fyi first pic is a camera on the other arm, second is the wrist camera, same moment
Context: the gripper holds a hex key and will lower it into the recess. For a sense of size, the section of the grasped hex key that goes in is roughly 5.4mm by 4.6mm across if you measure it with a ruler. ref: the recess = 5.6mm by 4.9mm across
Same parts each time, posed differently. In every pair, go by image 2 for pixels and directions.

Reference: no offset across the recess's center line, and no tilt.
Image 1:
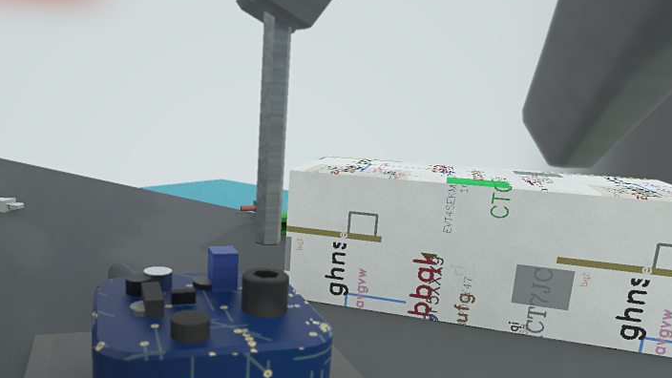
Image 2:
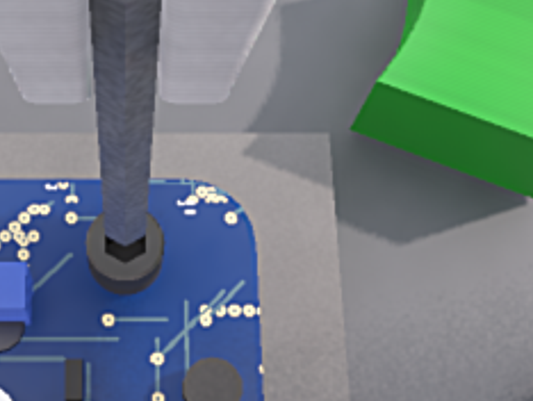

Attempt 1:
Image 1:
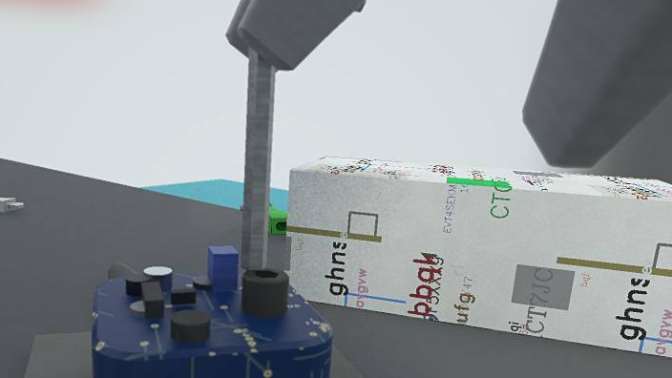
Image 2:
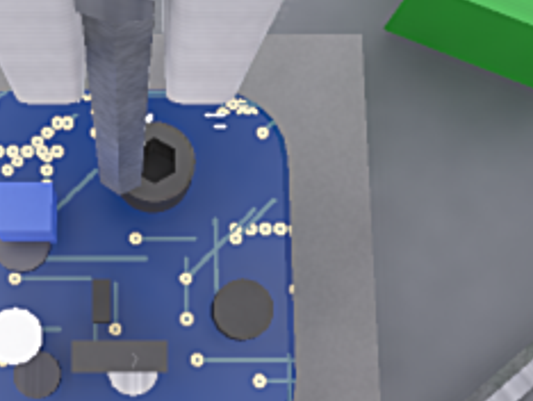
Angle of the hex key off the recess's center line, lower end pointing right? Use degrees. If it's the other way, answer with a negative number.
0
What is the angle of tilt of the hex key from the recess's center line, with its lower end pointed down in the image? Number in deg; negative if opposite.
0
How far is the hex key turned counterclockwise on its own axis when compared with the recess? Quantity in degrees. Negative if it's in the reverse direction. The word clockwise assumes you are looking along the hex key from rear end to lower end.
-5
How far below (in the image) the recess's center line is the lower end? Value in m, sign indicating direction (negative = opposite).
0.002

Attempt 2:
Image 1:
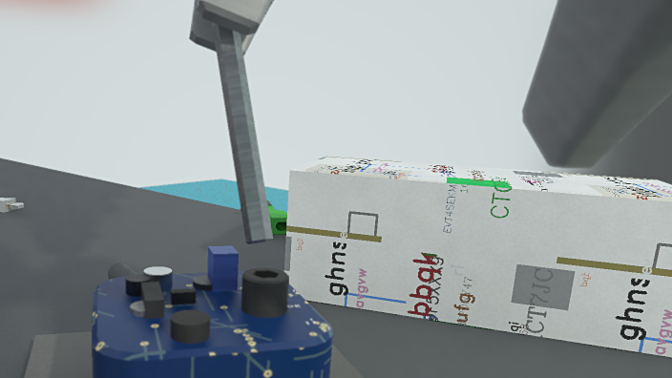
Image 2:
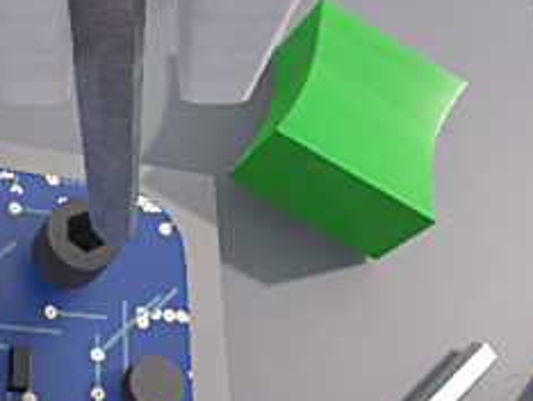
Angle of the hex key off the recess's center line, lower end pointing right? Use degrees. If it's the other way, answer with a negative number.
21
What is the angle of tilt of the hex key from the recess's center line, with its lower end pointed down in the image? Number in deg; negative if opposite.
-6
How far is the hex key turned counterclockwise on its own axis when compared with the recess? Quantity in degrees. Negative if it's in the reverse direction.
-17
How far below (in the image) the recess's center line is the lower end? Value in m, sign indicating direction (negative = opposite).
0.002
